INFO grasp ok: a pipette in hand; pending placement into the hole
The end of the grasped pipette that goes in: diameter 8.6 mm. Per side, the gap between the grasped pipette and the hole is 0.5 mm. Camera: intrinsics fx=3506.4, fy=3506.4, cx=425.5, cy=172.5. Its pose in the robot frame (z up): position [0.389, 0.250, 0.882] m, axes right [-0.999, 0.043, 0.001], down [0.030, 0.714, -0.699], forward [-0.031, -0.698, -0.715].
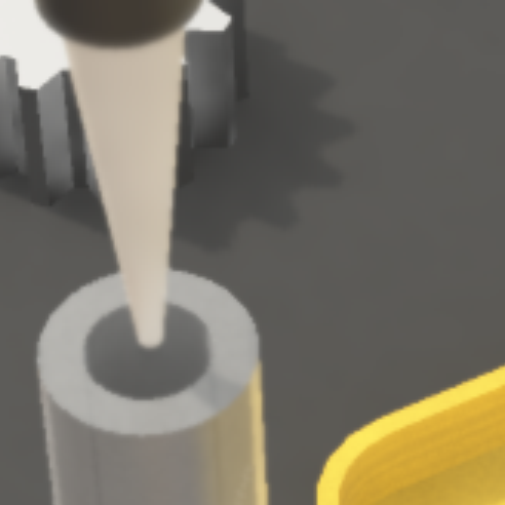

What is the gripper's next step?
It's lined up and straight, so slide it straight in.
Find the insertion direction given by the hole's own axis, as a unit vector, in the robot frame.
[0.00, 0.00, -1.00]
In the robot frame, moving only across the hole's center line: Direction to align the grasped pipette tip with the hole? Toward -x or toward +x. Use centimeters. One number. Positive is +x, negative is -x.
0.02
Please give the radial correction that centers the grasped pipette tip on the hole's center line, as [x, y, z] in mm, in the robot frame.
[0.2, -0.2, 0.0]
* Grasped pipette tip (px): (150, 337)
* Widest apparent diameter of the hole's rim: 131 px
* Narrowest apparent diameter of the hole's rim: 97 px
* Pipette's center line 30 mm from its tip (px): (123, 31)
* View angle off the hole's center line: 41.7°
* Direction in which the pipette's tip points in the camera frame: [0.00, 0.70, 0.71]
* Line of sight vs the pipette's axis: 42.1°
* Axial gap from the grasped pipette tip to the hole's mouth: 0.15 cm
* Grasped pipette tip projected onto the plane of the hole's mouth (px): (151, 351)
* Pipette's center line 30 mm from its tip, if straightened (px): (125, 32)
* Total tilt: 0.3°
